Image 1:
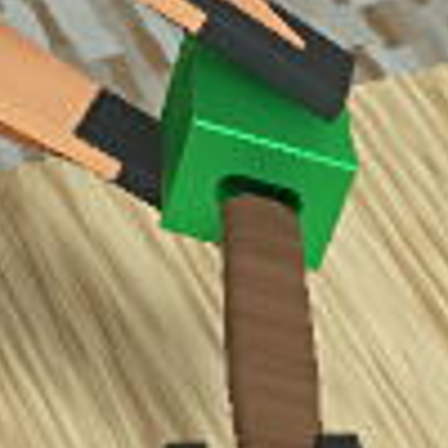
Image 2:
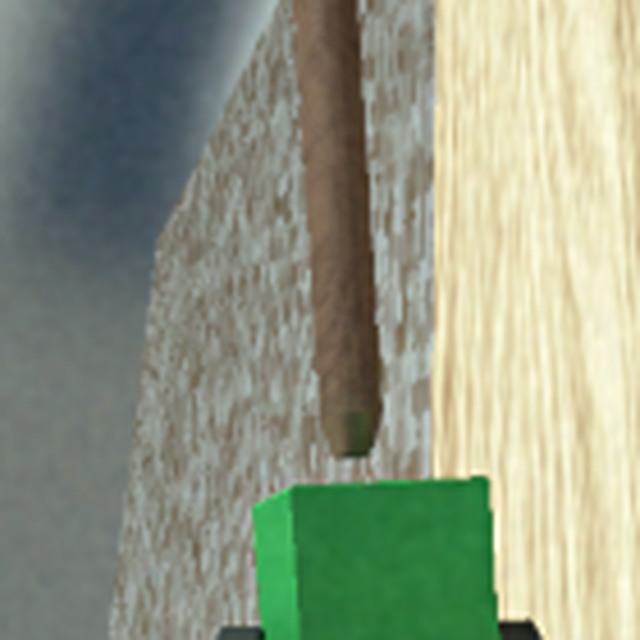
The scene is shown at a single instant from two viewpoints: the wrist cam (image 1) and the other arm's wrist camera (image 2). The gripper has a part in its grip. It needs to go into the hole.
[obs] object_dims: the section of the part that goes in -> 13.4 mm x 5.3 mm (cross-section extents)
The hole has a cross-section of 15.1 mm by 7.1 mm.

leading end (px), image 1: (259, 206)
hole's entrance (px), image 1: (258, 200)
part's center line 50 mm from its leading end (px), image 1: (273, 379)
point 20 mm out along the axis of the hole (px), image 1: (262, 260)
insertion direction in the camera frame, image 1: [-0.05, -0.65, 0.76]
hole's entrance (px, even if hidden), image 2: (361, 491)
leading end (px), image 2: (353, 456)
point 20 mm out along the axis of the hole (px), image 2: (349, 302)
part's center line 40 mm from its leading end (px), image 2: (329, 73)
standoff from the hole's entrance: 3.8 mm
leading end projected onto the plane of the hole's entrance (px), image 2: (355, 491)
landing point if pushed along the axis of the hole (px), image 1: (259, 196)
